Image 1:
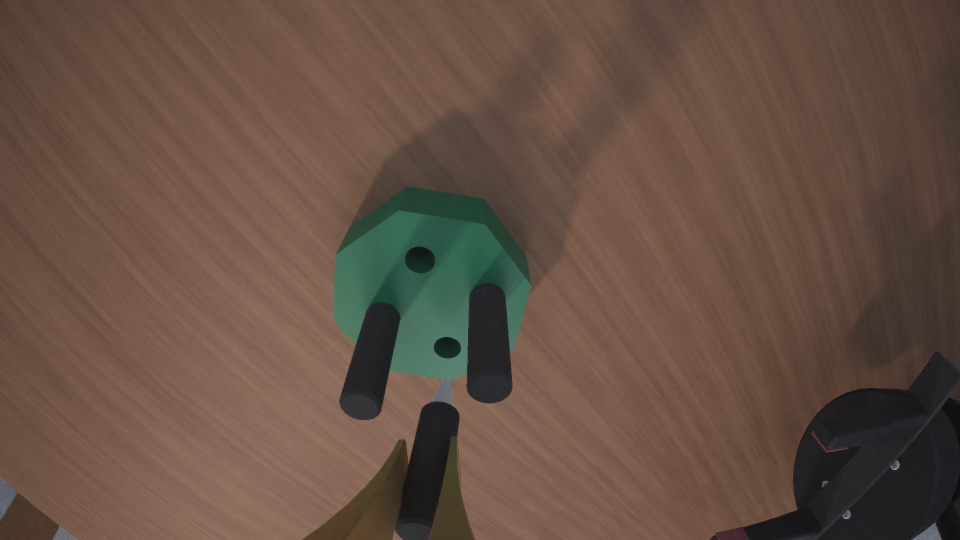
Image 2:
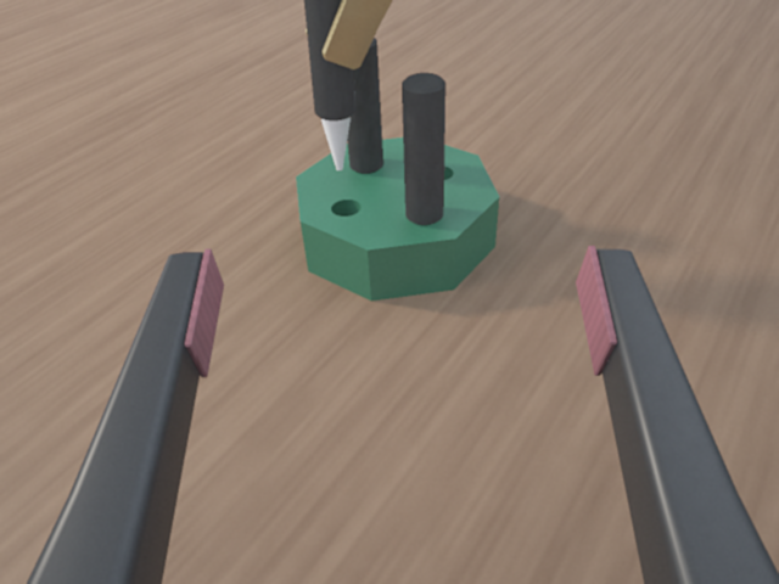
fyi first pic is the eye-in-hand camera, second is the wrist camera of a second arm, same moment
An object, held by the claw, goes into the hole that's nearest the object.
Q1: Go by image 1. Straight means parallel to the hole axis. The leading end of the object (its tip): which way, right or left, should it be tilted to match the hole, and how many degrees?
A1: Left, 4°

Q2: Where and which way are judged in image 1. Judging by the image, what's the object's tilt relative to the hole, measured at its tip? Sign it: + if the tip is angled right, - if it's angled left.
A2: 4°

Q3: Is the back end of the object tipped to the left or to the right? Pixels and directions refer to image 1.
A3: left

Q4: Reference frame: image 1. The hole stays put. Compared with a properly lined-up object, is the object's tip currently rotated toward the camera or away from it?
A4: The tip is rotated 2° away from the camera.

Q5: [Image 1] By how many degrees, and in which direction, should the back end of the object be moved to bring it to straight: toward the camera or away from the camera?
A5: 2°, away from the camera

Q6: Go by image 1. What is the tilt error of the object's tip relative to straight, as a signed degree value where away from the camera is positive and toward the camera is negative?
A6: +2°

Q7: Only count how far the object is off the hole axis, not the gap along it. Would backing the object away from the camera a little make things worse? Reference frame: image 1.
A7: Yes

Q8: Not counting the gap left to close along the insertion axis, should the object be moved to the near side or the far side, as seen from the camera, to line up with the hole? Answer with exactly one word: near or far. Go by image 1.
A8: near

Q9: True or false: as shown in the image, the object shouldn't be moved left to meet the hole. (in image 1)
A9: False
